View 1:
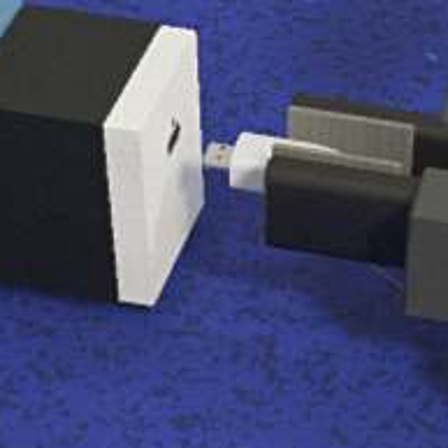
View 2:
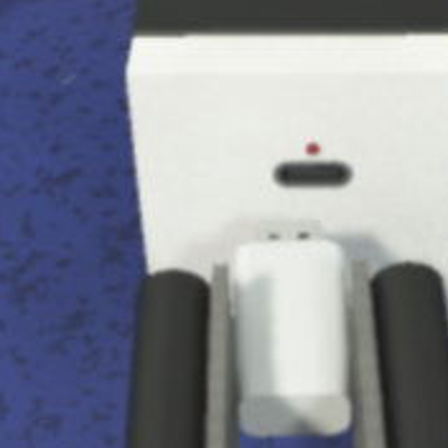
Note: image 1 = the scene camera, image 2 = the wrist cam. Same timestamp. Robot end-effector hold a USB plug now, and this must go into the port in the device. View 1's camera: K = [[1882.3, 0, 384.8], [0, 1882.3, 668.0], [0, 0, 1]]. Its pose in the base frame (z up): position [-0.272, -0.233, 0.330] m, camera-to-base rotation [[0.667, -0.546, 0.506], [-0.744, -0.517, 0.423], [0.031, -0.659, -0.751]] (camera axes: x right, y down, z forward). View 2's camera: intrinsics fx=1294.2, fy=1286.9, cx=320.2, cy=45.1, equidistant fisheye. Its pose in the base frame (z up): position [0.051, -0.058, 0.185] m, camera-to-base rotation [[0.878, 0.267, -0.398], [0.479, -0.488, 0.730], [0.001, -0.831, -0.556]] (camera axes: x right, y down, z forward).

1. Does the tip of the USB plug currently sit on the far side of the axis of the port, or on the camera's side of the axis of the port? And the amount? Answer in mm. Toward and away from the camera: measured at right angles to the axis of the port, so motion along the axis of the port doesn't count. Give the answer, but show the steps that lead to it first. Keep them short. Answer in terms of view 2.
View 2: tip at (288, 225), port at (312, 174)
View 1: tip at (206, 154), port at (173, 138)
Let g be the gap along the axis, d the offset away from view 2's camera, and s the offset to the right in view 2
s ≈ -3.1 mm
In view 2 it looks 6.4 mm out along the axis: 0.64 g + 0.77 d + 0.01 s = 6.4
In view 1 it looks 8.1 mm out along the axis: 0.96 g + 0.15 d + 0.22 s = 8.1
Solving: g = 9.0 mm, d = 0.9 mm
Final answer: 0.9 mm to the far side
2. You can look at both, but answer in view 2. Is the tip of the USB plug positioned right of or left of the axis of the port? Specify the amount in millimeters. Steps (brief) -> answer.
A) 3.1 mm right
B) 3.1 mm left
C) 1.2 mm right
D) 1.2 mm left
Tip at (288, 225), port at (312, 174)
Gap along the axis ≈ 9.0 mm
Pushed straight in, it lands at (288, 180)
Its miss has a component of 23.9 px left
Scale that way ≈ 7.63 px/mm
Offset = 23.9 / 7.63 = 3.1 mm
Final answer: B
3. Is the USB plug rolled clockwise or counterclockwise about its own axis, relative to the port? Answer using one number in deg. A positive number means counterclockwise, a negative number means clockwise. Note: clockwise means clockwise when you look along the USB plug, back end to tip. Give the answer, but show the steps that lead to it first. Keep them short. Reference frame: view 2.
Across its tip, its midline runs from (255, 226) to (320, 224)
Matched to the port, that would run from (255, 225) to (320, 224)
So it's rolled about 0°
Final answer: 0
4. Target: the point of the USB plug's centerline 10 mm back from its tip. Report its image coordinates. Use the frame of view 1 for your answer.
(248, 161)
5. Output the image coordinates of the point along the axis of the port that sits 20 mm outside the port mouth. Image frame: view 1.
(255, 151)
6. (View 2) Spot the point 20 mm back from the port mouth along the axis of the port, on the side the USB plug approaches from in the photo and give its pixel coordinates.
(313, 280)
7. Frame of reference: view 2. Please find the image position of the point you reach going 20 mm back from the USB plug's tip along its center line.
(292, 343)
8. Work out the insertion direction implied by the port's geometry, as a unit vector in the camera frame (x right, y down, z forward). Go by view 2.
[-0.01, -0.56, 0.83]
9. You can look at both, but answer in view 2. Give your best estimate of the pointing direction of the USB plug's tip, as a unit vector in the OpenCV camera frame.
[-0.04, -0.58, 0.82]
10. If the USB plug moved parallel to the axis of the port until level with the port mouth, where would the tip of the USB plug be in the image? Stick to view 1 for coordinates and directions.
(170, 149)
